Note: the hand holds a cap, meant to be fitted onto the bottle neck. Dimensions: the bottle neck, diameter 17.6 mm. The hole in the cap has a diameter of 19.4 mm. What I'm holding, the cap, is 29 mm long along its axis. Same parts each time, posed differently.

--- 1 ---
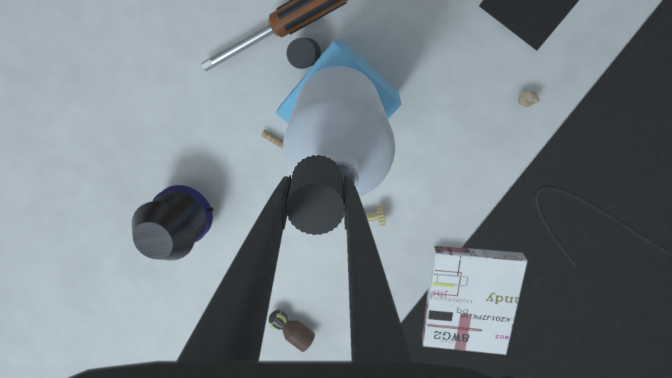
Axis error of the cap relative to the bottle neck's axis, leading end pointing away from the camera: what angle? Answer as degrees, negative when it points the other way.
0
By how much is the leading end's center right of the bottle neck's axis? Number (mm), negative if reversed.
-10
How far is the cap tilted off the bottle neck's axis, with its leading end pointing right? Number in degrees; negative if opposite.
-1
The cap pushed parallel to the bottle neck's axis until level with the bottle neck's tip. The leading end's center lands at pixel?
[317, 178]
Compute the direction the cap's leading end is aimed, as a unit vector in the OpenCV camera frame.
[-0.01, -0.44, 0.90]
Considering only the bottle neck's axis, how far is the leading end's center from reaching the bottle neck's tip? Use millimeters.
0 mm

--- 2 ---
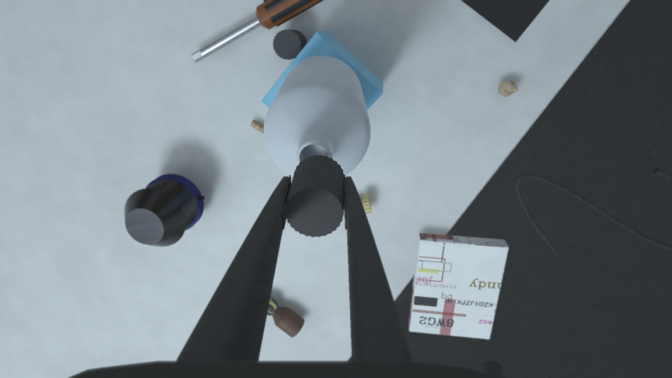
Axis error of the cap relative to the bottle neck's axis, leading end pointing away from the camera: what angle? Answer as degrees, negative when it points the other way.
-4
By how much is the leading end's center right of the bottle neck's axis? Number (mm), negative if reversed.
+3
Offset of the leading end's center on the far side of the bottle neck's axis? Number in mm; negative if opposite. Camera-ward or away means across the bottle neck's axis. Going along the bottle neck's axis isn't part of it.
+3
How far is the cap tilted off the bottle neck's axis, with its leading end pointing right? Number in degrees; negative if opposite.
+2
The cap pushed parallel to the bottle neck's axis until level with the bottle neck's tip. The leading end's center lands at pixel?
[320, 165]
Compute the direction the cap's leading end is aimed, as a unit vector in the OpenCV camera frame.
[0.03, -0.50, 0.87]
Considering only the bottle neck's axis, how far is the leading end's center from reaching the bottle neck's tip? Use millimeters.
15 mm

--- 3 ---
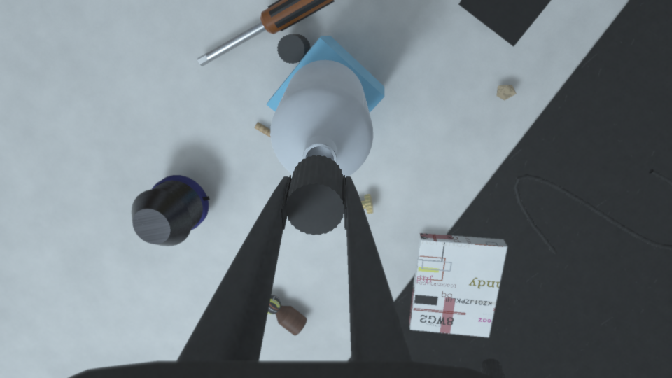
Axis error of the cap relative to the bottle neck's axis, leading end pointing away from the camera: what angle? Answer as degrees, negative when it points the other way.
0
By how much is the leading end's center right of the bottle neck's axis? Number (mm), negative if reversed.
0
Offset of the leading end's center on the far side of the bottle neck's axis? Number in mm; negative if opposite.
0
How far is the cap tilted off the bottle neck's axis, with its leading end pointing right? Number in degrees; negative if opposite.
0
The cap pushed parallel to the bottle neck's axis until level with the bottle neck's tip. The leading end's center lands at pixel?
[319, 159]
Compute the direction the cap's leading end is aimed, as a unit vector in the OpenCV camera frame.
[0.00, -0.44, 0.90]
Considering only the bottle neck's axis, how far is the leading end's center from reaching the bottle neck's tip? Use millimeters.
22 mm

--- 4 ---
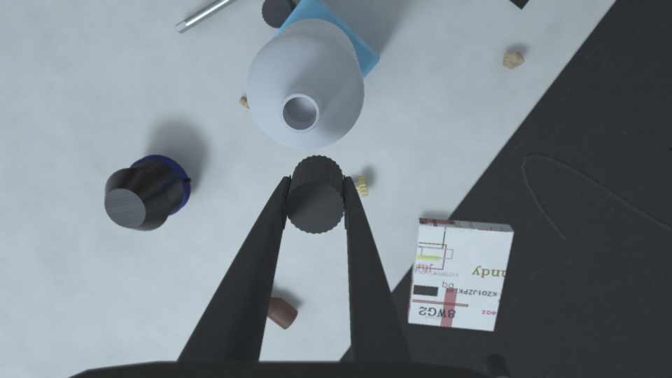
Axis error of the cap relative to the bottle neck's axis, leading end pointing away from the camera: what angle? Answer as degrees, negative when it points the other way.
+2
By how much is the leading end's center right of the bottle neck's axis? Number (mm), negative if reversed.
+13
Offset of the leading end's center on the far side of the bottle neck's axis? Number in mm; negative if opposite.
+28
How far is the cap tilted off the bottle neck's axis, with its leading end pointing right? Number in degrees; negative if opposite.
0
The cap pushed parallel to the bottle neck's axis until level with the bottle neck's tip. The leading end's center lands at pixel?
[318, 176]
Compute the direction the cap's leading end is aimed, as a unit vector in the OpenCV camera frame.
[0.00, -0.41, 0.91]
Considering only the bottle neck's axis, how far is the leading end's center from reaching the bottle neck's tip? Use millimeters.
2 mm

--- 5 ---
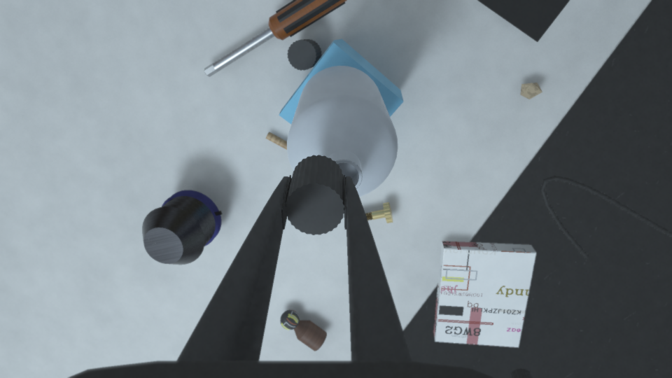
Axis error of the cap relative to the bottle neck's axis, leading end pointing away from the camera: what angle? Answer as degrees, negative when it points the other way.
0
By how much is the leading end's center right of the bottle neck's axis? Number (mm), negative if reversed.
-12
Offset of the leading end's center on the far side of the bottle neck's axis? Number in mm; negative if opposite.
0
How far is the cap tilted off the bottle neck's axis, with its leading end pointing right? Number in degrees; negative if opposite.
0
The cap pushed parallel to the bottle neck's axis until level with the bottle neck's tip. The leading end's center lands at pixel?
[318, 175]
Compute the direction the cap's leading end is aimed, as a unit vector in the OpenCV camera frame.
[0.00, -0.44, 0.90]
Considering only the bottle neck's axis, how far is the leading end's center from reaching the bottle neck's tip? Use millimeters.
3 mm

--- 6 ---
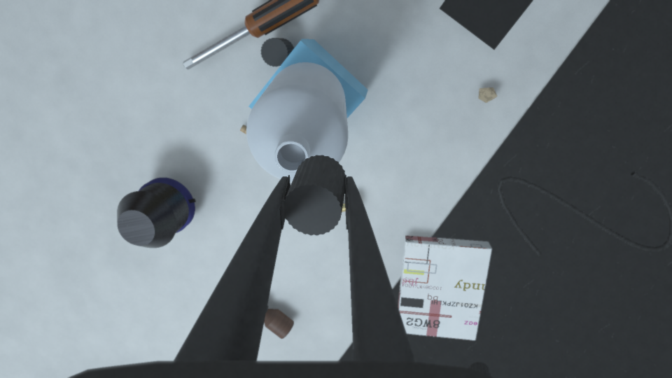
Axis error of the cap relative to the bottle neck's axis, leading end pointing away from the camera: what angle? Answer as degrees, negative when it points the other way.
-3
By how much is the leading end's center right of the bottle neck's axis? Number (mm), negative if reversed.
+16
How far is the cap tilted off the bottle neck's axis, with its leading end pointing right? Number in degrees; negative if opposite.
+5
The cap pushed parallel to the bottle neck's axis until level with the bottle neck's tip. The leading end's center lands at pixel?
[322, 158]
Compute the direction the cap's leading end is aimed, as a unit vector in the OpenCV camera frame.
[0.09, -0.45, 0.89]
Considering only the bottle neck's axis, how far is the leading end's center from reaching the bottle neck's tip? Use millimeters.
25 mm

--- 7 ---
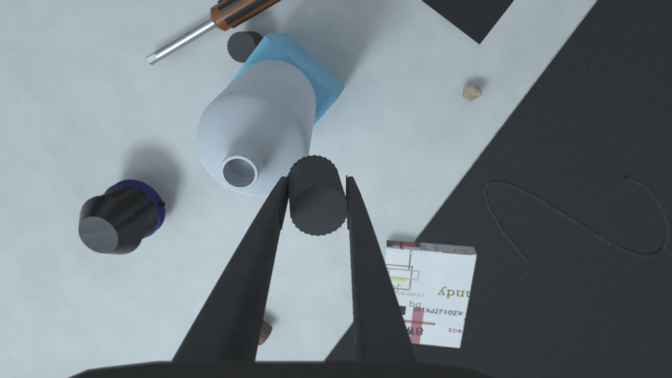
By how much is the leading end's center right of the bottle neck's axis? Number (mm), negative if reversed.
+33
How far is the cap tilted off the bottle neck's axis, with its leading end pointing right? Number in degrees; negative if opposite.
-7
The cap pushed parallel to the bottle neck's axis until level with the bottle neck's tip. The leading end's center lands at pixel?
[313, 176]
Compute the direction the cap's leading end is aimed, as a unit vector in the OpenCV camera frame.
[-0.13, -0.47, 0.87]
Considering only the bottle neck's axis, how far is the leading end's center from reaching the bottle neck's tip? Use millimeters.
2 mm

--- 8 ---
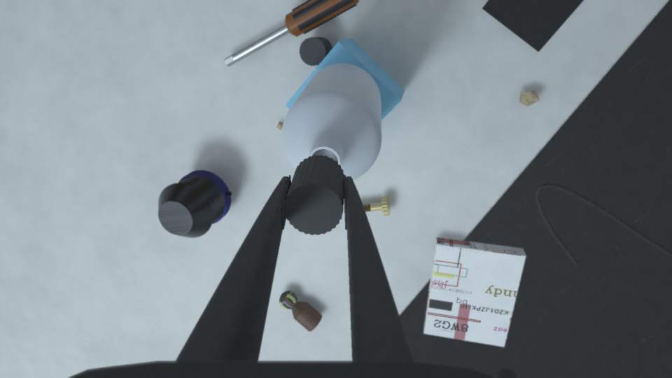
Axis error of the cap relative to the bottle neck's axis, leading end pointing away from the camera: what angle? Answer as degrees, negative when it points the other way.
+1
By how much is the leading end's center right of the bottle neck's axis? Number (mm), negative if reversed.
0
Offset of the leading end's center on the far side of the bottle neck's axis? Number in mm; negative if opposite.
-4
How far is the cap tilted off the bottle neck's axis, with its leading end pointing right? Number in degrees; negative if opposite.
-3
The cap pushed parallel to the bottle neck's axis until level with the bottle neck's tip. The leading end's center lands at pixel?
[326, 155]
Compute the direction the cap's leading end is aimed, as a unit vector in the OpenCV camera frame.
[0.04, -0.44, 0.90]
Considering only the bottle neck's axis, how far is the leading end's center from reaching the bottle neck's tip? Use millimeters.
28 mm
